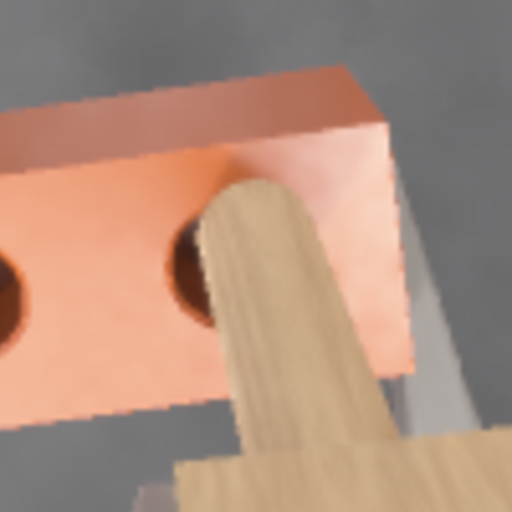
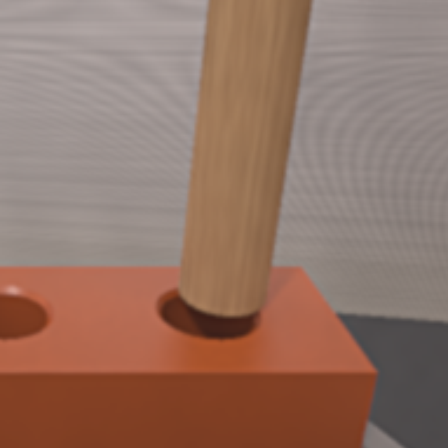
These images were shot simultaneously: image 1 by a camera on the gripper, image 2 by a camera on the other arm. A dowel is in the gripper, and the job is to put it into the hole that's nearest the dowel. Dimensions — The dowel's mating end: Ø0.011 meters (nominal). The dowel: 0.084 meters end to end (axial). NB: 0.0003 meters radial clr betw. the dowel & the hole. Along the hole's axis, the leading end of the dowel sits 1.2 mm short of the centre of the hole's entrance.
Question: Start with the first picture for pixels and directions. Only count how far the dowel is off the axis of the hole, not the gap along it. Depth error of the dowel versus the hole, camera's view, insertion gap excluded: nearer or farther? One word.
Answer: nearer
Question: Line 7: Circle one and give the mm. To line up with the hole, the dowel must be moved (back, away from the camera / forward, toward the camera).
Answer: Back, away from the camera, 2.5 mm
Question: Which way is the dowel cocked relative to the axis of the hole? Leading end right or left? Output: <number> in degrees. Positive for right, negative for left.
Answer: +1.2
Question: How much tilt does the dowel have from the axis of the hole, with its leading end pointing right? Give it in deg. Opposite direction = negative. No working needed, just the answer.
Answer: +1.2
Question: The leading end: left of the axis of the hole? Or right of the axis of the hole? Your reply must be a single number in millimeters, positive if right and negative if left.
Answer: +3.0
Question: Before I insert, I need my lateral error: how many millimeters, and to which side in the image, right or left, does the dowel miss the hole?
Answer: 3.0 mm, right
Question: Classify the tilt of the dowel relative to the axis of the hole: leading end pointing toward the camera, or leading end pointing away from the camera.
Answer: Toward
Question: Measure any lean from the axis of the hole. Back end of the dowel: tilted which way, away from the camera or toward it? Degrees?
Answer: Away from the camera, 2.8°
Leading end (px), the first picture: [256, 235]
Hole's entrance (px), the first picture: [233, 266]
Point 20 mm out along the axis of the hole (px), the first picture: [255, 337]
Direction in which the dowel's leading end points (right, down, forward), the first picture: [0.00, -0.24, 0.97]
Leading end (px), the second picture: [221, 291]
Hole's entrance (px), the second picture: [207, 311]
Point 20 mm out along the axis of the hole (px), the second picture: [225, 163]
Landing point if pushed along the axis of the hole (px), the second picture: [220, 299]
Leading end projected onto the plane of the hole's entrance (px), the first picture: [255, 232]
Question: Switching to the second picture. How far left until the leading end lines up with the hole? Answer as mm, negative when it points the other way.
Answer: +1.4
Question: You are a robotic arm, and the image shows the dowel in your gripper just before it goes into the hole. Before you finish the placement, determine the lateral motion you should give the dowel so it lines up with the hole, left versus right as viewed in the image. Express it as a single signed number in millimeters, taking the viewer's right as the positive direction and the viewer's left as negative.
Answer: -1.4 mm
